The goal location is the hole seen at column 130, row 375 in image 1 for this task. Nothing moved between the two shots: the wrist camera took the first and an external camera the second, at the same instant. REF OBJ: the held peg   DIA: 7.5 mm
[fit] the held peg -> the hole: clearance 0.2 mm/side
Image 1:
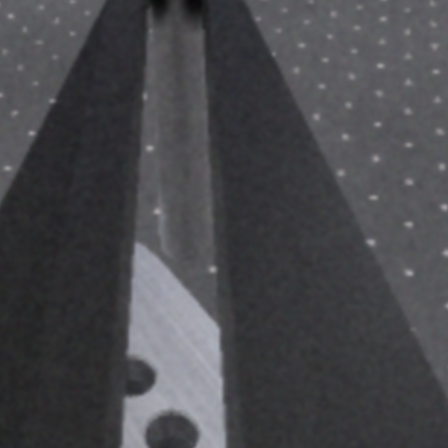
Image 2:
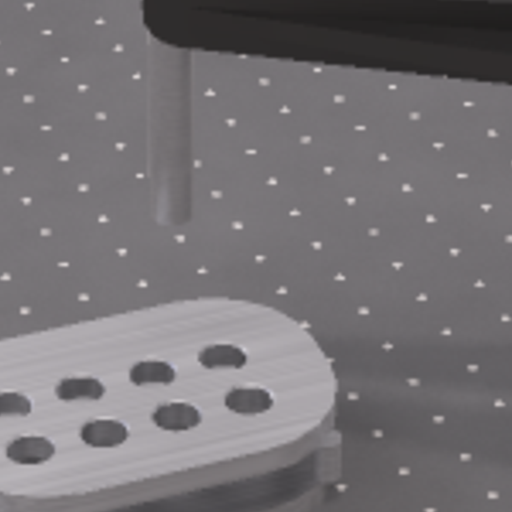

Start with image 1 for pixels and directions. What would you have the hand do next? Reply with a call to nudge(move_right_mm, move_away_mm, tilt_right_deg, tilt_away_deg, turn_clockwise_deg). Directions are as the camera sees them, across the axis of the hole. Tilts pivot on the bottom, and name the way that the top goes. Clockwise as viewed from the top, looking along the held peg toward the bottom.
nudge(-8.8, 2.4, 2, 1, 0)
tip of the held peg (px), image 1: (185, 243)
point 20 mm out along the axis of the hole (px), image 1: (128, 272)
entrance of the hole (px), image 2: (152, 372)
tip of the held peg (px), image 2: (172, 212)
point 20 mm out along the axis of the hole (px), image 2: (149, 276)
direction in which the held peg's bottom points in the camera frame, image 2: [0.01, 0.78, 0.63]
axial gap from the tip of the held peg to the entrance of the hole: 27.0 mm
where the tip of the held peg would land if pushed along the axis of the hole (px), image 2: (175, 343)
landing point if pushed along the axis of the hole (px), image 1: (185, 386)

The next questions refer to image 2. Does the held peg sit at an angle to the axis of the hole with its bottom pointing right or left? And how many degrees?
left, 1°
